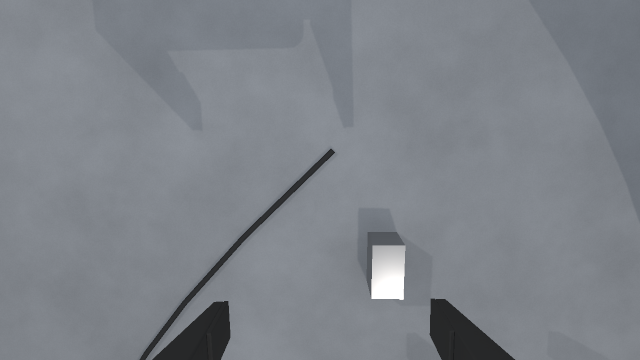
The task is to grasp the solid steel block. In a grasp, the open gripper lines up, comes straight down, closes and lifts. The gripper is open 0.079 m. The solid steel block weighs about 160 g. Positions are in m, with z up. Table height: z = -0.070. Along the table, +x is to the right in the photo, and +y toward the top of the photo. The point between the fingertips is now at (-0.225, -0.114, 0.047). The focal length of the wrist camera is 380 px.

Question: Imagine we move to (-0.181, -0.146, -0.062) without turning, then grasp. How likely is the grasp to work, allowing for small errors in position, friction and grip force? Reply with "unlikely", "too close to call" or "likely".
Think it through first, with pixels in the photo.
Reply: Open fingertips: (334, 280) and (449, 279)
Their height above the table: 0.008 m
Way in: clear.
The fingers overlap it by 0.021 m from their tips.
Width at the pads: 0.021 m
Once gripped, the pads press on it head-on.
Weight: about 160 g
Center of mass: (384, 264), 0.014 m horizontally from the middle of where it's gripped
The pads can hold that.
Answer: likely

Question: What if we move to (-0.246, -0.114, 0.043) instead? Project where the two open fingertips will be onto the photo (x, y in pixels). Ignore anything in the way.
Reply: (181, 312) and (374, 310)

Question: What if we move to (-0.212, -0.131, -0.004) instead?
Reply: (278, 298) and (426, 296)
